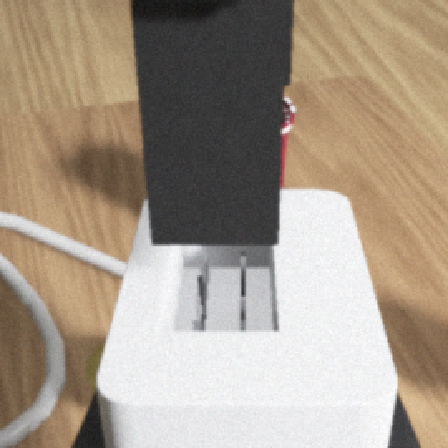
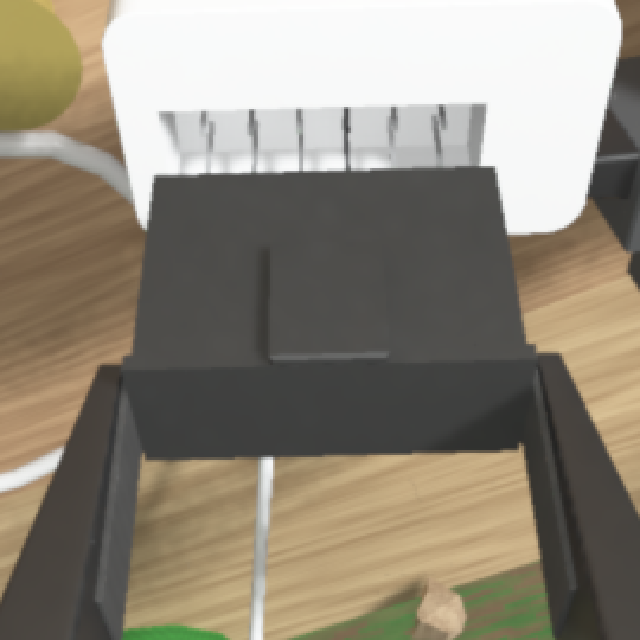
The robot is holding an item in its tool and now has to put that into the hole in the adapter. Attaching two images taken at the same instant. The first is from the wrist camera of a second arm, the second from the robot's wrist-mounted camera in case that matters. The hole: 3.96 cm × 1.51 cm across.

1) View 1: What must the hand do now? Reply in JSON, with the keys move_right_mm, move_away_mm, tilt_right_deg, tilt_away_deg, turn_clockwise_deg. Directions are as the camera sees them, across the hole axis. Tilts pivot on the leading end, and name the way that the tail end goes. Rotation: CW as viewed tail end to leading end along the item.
{"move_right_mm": 0.0, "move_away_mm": 0.0, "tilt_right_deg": 0, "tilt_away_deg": 0, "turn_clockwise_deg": 0}
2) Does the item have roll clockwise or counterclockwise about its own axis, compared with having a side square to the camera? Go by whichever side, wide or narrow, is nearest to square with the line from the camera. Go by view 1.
Clockwise
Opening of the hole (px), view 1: (221, 257)
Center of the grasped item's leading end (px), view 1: (220, 181)
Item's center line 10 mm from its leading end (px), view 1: (218, 103)
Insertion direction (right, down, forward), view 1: [0.00, 0.78, 0.63]
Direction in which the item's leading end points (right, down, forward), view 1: [0.00, 0.78, 0.63]
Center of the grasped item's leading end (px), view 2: (325, 217)
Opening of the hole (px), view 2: (324, 158)
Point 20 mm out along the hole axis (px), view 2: (327, 270)
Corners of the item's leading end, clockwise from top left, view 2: (153, 173), (495, 163), (482, 258), (170, 266)
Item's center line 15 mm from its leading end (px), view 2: (328, 308)
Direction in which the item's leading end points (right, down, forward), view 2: [-0.02, -0.80, 0.60]
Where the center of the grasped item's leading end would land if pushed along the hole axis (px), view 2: (324, 158)
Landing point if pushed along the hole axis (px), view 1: (221, 257)
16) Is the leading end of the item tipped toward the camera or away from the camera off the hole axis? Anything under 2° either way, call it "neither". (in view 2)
neither
